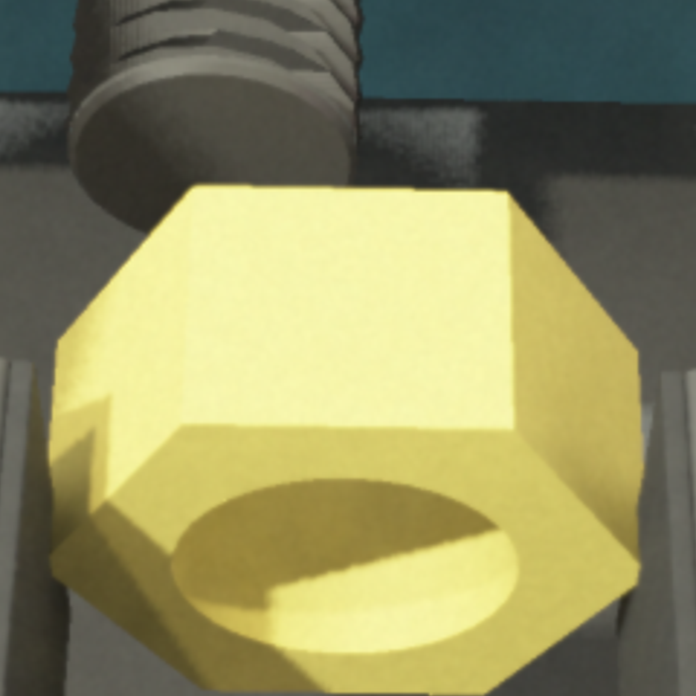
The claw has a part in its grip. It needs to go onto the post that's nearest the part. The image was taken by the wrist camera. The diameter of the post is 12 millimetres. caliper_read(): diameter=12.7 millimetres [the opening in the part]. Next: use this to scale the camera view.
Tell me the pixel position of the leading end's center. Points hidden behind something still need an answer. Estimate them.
[348, 340]

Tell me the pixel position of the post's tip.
[212, 164]

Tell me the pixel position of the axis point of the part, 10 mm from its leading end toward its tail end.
[345, 565]

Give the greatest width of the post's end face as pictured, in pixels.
290 px

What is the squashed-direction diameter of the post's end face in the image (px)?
182 px

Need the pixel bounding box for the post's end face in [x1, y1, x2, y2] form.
[67, 68, 356, 251]

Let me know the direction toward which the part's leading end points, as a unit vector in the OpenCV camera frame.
[0.00, -0.86, 0.51]

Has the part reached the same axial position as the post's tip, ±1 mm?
no

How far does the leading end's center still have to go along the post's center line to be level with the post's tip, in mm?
8.1 mm

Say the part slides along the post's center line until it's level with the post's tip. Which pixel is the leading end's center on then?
[350, 174]

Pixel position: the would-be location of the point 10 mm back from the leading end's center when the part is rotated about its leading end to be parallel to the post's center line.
[345, 564]

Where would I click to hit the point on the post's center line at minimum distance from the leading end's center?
[204, 330]

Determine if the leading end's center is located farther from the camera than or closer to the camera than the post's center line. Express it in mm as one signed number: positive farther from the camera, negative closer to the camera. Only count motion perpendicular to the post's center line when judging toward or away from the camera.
+0.3

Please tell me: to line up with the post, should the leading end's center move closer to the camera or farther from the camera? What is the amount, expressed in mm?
closer, 0.3 mm

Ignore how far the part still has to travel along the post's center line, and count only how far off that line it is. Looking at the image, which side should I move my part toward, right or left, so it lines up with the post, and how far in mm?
Left, 5.5 mm

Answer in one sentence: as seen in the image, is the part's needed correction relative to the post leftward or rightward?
Its needed correction is leftward.
